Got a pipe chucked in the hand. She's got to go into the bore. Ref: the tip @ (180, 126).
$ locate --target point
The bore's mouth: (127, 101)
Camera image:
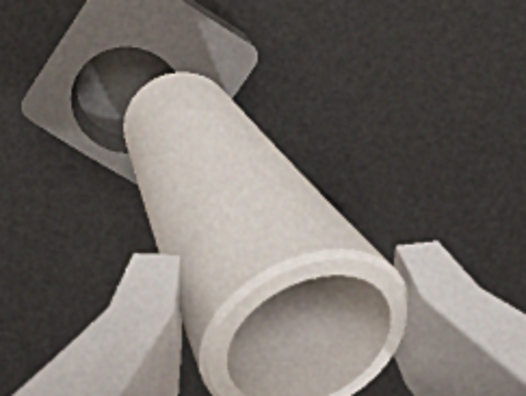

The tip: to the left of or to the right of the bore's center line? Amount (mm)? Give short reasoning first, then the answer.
Tip at (180, 126), bore at (127, 101)
Gap along the axis ≈ 3.6 mm
Pushed straight in, it lands at (179, 122)
Its miss has a component of 51.3 px right
Scale that way ≈ 3.04 px/mm
Offset = 51.3 / 3.04 = 16.9 mm
=> 16.9 mm right

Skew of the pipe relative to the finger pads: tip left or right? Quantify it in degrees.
13° left

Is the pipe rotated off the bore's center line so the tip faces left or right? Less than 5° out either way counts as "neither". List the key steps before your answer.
Tip at (180, 126)
50 mm back along its center line: (216, 189)
If it were straight, that would be at (190, 193)
The difference has a component of 25.8 px right
At about 3.97 px/mm, that's 25.8 / 3.97 = 6.5 mm
Its tail end leans asin(6.5 / 50) = 7° that way, so its tip points left
=> Left

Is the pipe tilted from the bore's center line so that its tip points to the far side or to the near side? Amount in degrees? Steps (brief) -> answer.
Tip at (180, 126)
50 mm back along its center line: (216, 189)
If it were straight, that would be at (190, 193)
The difference has a component of 1.7 px to the near side
At about 3.44 px/mm, that's 1.7 / 3.44 = 0.5 mm
Its tail end leans asin(0.5 / 50) = 1° that way, so its tip points to the far side
=> 1° to the far side

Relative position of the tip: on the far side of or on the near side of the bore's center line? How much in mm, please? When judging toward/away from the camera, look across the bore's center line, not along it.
7.9 mm to the far side

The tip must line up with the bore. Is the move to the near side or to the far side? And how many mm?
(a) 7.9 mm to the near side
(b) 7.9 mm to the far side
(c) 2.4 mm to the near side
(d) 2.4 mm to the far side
a
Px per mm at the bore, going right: 3.0
